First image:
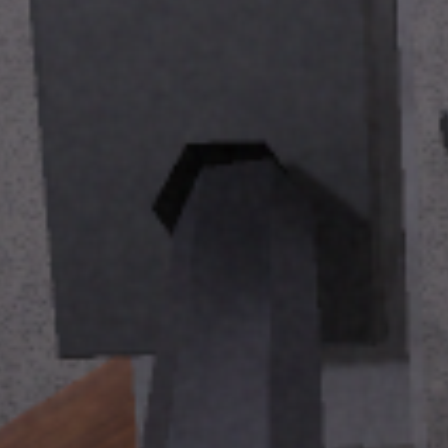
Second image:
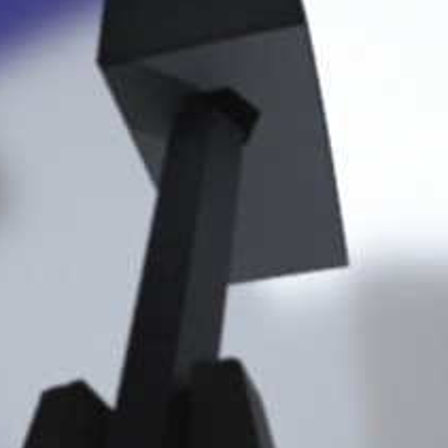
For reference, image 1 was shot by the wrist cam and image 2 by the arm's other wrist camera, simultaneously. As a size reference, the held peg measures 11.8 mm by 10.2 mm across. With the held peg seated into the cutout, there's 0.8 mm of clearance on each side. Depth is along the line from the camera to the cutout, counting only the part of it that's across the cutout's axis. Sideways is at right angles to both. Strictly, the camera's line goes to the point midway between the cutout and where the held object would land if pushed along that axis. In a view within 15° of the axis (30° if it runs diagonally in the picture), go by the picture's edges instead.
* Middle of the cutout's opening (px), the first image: (229,205)
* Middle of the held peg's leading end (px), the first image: (244,215)
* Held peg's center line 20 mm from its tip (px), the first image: (238,327)
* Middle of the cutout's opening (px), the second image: (215,121)
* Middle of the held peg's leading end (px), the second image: (205,135)
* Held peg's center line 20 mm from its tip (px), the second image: (188,242)
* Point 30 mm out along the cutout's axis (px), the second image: (225,288)
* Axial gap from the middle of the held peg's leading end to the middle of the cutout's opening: 2.6 mm
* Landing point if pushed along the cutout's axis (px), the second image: (204,123)
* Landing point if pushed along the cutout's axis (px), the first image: (249,204)
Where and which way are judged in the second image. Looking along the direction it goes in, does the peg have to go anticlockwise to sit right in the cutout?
No
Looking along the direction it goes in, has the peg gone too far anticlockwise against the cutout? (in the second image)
Yes
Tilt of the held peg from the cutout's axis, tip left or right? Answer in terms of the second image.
Right
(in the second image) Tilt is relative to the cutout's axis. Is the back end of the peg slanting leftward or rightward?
It slants leftward.
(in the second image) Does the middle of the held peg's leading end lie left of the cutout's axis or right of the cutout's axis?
Left
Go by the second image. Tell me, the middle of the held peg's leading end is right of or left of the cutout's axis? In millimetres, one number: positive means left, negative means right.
1.7
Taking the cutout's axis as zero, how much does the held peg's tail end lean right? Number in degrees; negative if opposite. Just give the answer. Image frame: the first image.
7
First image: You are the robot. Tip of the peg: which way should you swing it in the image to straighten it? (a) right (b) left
a
